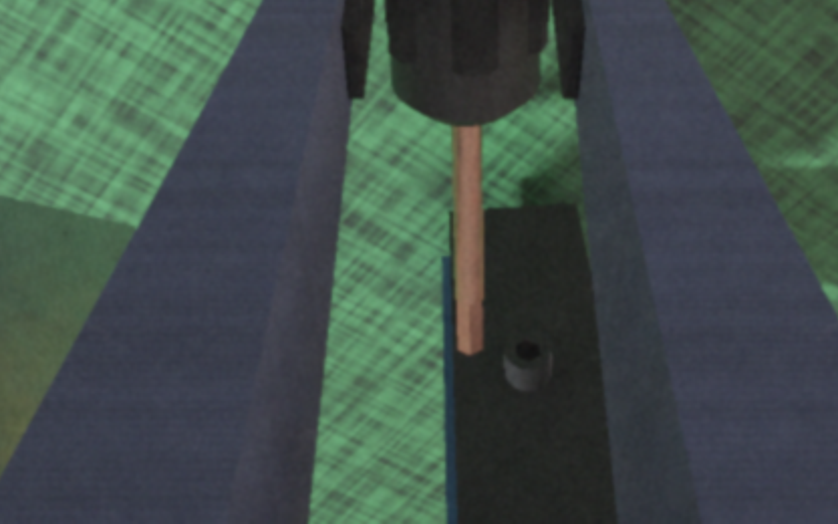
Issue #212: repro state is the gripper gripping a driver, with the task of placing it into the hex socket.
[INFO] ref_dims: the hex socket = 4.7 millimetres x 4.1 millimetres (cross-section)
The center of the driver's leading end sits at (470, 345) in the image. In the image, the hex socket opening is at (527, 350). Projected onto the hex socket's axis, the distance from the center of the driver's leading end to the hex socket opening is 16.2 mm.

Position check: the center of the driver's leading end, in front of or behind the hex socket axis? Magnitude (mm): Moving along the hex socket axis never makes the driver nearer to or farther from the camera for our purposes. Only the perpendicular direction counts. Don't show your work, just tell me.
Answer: in front, 13 mm
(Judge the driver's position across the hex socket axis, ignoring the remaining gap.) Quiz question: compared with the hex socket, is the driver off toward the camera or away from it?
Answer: Toward it
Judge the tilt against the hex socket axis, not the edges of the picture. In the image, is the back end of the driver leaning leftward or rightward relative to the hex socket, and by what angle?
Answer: Rightward, 1.8°
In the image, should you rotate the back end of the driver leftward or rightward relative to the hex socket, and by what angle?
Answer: Leftward, 1.8°
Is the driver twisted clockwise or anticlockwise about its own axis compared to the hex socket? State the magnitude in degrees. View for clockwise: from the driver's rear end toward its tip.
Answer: clockwise, 2.2°
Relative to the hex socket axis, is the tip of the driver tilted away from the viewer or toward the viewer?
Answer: toward
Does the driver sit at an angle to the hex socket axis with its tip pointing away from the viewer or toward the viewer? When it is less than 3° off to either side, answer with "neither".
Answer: neither
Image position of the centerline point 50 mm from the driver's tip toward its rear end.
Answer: (465, 61)
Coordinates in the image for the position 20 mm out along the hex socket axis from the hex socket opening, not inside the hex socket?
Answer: (525, 261)
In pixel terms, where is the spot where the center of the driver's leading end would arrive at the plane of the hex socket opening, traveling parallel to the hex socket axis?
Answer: (474, 418)
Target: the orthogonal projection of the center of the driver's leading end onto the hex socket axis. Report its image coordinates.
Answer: (526, 279)
